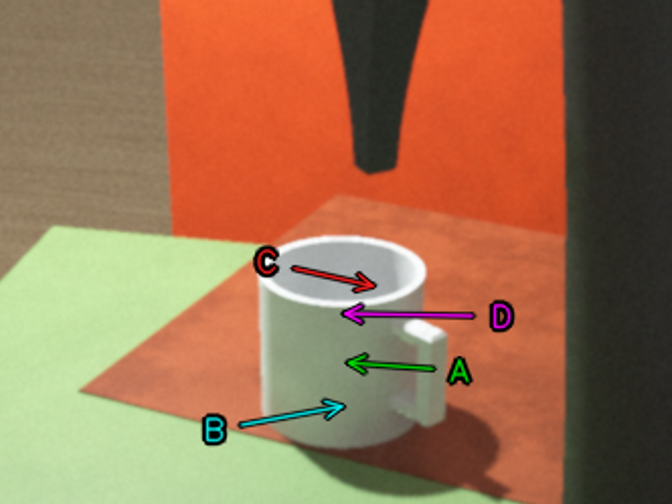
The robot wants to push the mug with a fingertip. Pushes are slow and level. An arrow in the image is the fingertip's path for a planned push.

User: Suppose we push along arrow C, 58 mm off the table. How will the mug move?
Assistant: It slides, and turns clockwise by about 25° (seen from above).
